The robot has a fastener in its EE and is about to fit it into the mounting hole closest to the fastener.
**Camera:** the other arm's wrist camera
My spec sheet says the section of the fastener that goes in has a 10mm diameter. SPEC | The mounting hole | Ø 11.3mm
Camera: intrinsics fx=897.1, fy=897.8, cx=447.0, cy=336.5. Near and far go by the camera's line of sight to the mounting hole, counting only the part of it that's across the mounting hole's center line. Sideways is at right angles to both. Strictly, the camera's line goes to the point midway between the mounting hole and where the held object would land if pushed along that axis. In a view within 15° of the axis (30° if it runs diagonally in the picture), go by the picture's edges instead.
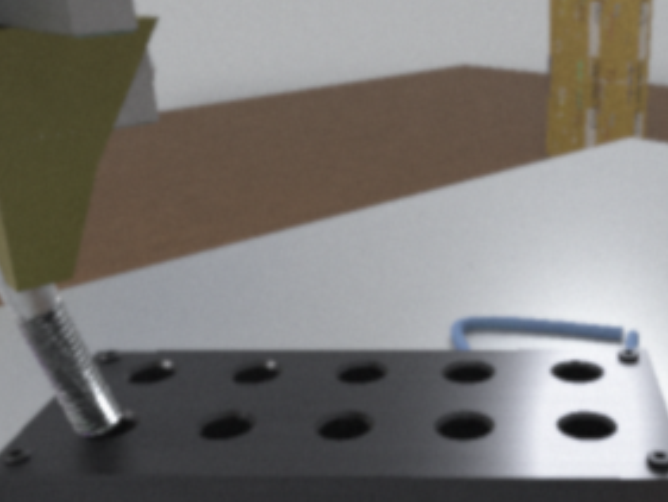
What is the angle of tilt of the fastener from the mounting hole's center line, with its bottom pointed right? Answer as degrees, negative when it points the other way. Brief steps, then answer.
Bottom at x=99, y=422
30 mm back along its center line: x=37, y=308
If it were straight, that would be at x=72, y=294
The difference has a component of 36.5 px left
At about 5.36 px/mm, that's 36.5 / 5.36 = 6.8 mm
Its top leans asin(6.8 / 30) = 13° that way, so its bottom points right
Answer: 13
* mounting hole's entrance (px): x=109, y=424
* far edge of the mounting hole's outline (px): x=106, y=413
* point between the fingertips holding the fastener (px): x=17, y=269
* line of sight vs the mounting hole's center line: 63°
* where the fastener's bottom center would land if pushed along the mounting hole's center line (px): x=101, y=432
